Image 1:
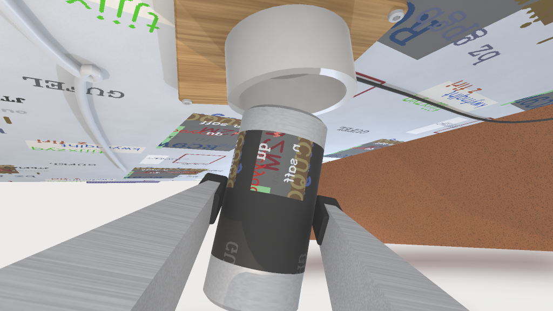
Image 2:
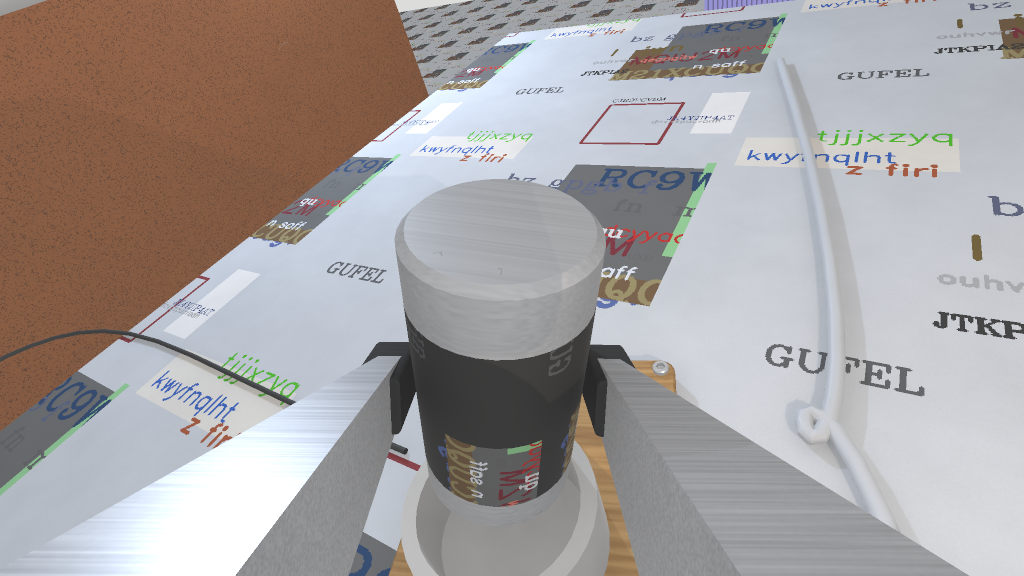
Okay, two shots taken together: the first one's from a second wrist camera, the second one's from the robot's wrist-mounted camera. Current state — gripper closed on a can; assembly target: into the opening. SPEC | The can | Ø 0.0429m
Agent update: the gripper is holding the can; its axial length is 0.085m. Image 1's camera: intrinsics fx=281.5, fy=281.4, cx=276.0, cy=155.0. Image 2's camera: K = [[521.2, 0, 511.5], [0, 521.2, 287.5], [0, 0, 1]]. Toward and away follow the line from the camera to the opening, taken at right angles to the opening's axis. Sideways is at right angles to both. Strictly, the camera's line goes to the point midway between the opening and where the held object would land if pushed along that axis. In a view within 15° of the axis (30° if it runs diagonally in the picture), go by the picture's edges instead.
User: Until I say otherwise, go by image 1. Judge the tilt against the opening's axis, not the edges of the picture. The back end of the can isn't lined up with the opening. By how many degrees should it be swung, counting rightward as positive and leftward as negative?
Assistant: +15.6°
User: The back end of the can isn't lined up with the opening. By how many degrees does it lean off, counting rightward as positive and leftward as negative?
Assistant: -15.6°
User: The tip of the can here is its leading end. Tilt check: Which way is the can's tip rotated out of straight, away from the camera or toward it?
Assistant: The tip is rotated 1.8° away from the camera.
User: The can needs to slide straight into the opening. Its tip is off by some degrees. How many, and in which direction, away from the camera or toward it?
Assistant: 1.8 degrees, away from the camera.
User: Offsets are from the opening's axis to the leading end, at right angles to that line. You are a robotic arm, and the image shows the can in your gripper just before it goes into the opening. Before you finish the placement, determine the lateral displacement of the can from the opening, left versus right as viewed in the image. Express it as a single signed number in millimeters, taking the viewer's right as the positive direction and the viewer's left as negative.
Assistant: -4 mm
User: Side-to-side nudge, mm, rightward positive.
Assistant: 4 mm
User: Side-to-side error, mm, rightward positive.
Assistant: -4 mm
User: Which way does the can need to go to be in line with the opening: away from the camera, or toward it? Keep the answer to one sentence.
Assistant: It needs to go toward the camera.
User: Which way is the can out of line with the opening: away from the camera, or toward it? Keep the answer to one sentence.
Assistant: It is out of line away from the camera.
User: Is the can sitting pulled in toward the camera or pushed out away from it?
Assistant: Pushed out away from the camera, 8 mm.
